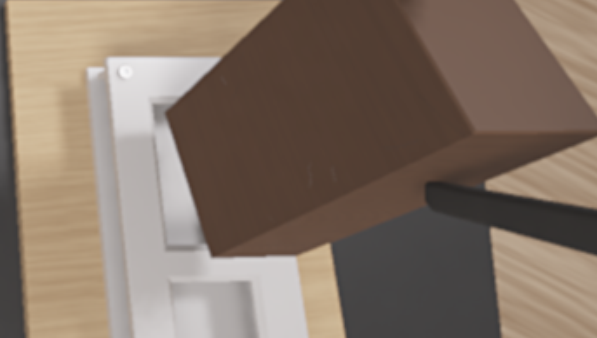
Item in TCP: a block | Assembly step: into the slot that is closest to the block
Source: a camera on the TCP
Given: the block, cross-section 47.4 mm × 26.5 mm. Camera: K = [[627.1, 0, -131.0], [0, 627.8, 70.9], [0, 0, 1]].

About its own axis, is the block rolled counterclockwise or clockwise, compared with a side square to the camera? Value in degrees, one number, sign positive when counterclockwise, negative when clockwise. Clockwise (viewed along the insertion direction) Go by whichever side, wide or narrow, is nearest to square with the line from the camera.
-27
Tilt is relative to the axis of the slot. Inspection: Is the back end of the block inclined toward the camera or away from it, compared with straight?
The back end is inclined 3° away from the camera.
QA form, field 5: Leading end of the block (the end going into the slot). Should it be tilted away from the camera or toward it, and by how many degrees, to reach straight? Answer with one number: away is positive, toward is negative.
3°
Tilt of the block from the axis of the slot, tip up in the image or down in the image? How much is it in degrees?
Down, 18 degrees
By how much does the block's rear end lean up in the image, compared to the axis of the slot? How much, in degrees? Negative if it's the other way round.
18
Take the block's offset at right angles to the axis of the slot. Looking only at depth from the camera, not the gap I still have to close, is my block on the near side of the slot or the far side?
It's on the near side.
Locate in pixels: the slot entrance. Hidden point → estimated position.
(200, 171)
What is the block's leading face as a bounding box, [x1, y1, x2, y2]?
[165, 113, 293, 257]
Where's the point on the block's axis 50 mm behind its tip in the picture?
(341, 106)
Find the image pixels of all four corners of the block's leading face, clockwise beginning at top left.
(165, 114), (238, 113), (293, 255), (211, 257)
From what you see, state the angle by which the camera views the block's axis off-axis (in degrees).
39 degrees
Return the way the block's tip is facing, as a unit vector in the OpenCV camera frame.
[-0.08, 0.51, 0.85]
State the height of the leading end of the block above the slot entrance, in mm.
19.1 mm
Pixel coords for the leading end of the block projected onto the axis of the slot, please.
(235, 167)
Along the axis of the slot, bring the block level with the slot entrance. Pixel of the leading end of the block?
(191, 183)
